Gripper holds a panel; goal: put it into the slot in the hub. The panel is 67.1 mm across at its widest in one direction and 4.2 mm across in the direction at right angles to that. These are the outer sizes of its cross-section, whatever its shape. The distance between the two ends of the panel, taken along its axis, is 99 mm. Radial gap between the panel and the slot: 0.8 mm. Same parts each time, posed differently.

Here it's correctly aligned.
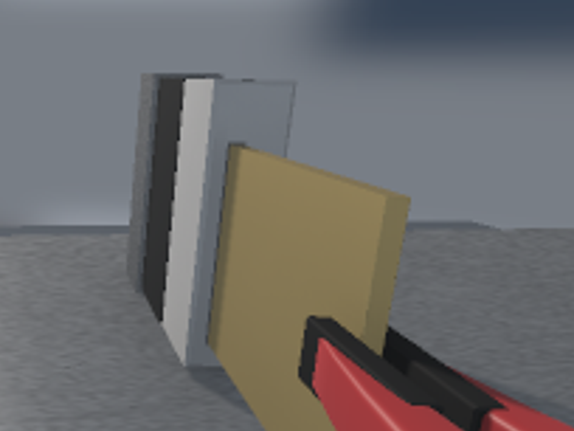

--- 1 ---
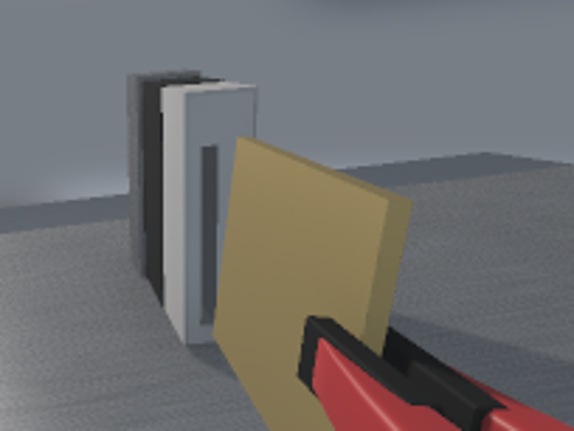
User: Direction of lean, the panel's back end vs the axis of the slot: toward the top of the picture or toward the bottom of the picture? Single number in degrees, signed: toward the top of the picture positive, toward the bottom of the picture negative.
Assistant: 0

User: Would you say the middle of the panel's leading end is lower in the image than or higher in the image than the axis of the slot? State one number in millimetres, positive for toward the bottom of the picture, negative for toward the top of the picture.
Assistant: -7
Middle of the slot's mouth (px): [209, 238]

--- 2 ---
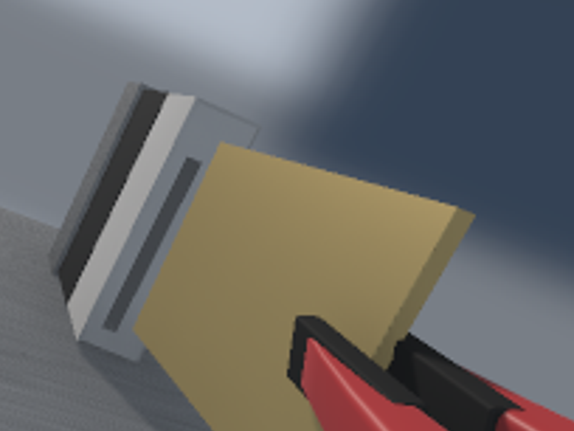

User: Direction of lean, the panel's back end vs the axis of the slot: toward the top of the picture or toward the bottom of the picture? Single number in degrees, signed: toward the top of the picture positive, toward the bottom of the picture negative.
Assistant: -1

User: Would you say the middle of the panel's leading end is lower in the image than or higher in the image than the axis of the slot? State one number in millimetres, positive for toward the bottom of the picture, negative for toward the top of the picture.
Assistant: -8
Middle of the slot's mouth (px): [150, 248]

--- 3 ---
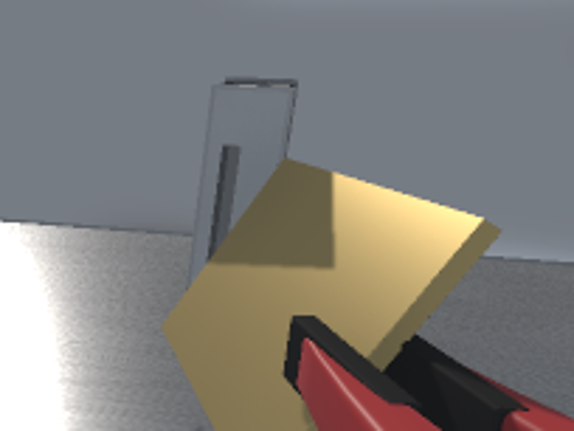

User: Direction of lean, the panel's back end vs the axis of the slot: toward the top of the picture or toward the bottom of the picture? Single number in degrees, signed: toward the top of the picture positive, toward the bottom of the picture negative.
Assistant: 0

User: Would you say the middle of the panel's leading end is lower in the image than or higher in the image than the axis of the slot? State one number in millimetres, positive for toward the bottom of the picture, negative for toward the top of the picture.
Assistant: -2
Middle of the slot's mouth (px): [217, 246]

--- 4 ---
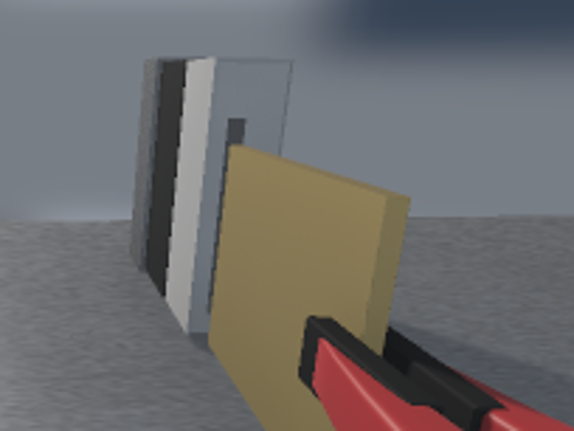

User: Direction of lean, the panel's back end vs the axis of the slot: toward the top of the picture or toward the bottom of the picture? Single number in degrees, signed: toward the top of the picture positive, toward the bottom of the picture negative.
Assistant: 0

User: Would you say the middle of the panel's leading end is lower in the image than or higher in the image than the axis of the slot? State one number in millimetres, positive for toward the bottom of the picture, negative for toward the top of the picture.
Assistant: +7
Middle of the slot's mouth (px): [225, 219]
